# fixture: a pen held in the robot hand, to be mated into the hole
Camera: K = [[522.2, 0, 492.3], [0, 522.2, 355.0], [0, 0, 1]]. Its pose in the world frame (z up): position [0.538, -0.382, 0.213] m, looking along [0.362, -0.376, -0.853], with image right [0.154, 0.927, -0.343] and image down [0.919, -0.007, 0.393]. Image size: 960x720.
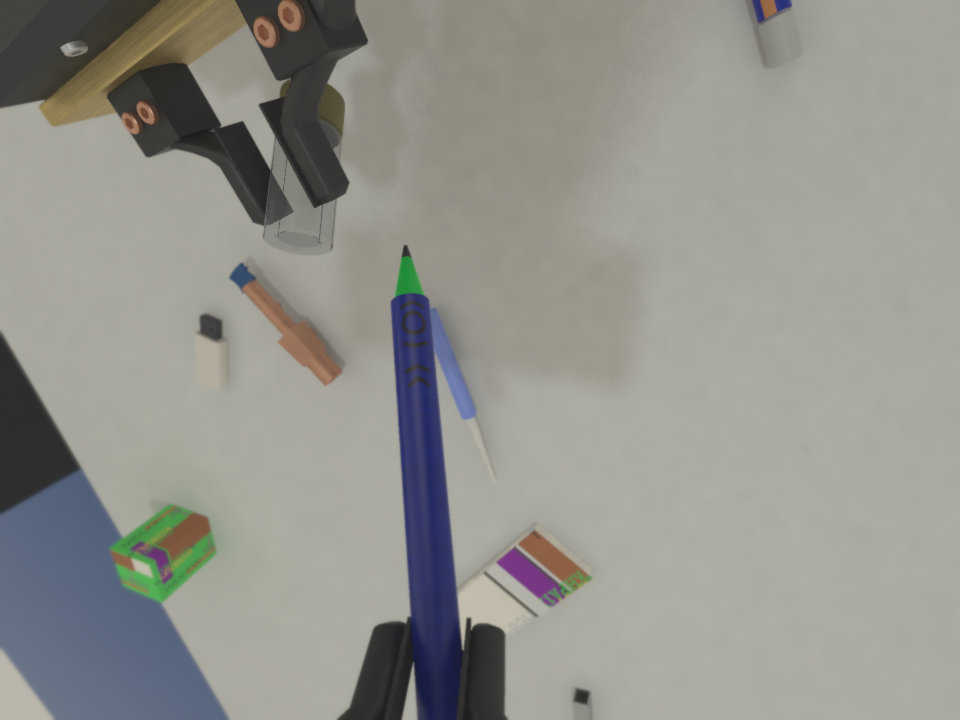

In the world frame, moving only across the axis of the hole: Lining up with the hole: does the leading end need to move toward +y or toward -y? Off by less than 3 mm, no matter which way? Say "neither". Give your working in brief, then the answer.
Move to the right ≈ -27.3 mm, along [0.32, 0.78, -0.53]
Move away from the viewer ≈ 12.4 mm, along [0.48, -0.62, -0.62]
y: -27.3 × 0.78 + 12.4 × -0.62 = -29.0 mm
Answer: -y
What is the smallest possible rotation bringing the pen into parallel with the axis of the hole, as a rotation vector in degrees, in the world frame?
[6, 5, -9]
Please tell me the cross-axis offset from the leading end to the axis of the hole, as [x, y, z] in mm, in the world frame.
[-2.7, -29.0, 6.9]
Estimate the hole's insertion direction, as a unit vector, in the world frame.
[-0.82, -0.06, -0.58]
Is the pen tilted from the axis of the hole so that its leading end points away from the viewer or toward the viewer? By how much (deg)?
11° away
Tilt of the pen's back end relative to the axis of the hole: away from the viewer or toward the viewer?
Toward
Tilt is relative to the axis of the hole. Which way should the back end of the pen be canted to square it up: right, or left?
It should be canted left.
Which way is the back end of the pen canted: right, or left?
It's canted right.
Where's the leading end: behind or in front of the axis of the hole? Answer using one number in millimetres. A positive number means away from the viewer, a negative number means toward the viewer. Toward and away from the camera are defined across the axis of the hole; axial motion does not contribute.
-12.4
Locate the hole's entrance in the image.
(298, 242)
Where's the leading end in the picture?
(405, 245)
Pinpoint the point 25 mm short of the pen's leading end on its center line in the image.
(412, 332)
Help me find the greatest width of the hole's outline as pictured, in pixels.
42
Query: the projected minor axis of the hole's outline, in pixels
15
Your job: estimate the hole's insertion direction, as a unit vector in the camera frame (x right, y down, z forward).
[0.01, -0.98, 0.22]
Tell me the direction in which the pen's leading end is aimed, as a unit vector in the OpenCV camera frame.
[-0.13, -0.92, 0.37]
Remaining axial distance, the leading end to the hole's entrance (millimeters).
2.5 mm
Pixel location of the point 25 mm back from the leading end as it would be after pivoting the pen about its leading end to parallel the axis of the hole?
(400, 338)
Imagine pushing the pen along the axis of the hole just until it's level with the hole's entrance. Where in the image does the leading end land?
(406, 237)
